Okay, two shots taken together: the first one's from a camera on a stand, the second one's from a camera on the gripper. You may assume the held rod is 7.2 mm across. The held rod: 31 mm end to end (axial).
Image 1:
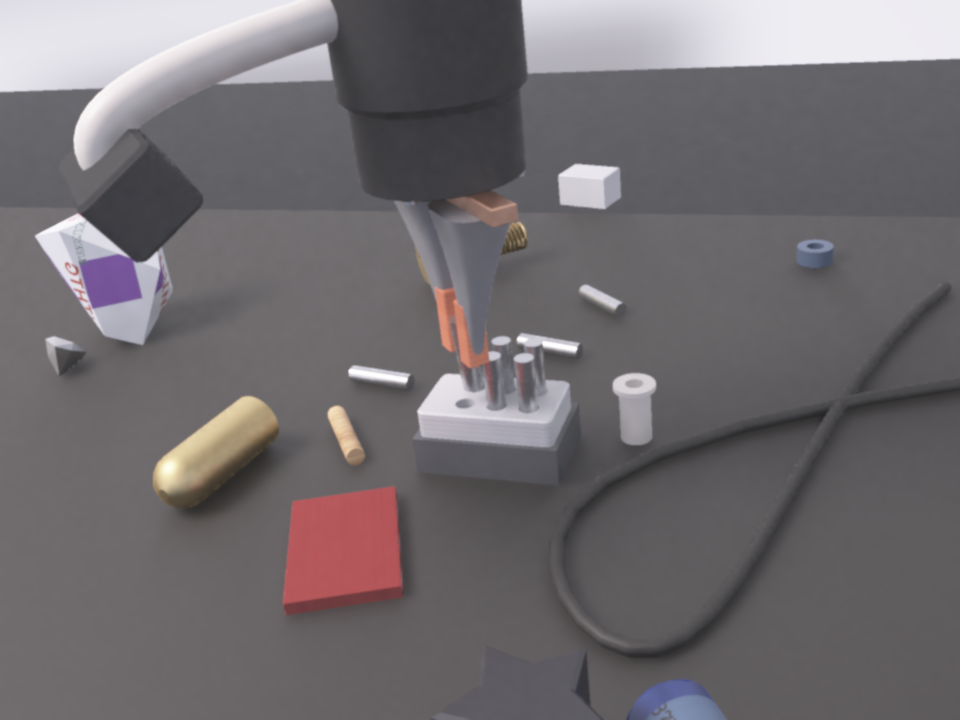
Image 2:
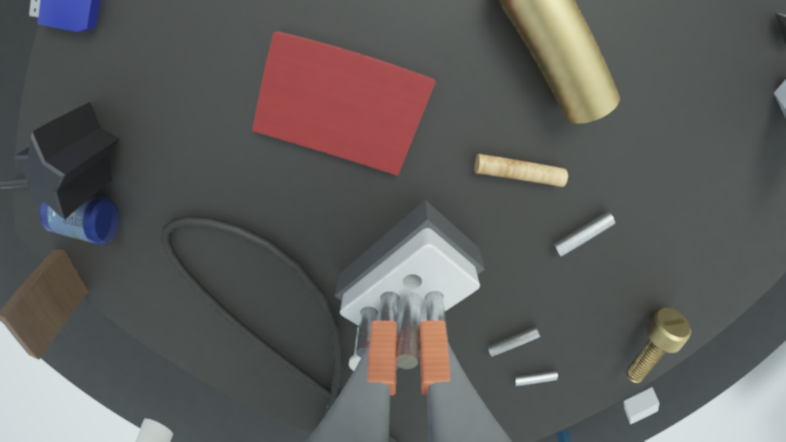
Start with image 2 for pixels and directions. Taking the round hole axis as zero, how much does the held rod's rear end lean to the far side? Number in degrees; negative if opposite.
-6
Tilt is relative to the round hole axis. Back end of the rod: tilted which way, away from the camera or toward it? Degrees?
Toward the camera, 6°
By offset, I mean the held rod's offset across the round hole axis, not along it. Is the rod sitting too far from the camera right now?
Yes
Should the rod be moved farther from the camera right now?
No
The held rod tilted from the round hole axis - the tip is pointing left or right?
Right
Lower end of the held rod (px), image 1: (472, 386)
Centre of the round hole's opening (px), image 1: (465, 403)
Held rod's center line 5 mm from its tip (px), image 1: (470, 375)
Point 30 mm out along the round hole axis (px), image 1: (456, 332)
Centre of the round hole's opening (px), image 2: (412, 281)
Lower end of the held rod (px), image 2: (412, 300)
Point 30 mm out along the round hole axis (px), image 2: (414, 344)
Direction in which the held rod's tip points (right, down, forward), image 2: [0.11, -0.45, 0.88]
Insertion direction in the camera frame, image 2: [0.02, -0.54, 0.84]
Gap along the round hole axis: 6.2 mm
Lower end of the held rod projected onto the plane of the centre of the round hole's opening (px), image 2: (412, 288)
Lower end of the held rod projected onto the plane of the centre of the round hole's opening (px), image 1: (474, 400)
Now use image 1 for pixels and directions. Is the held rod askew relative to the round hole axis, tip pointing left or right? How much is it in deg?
Right, 3 degrees
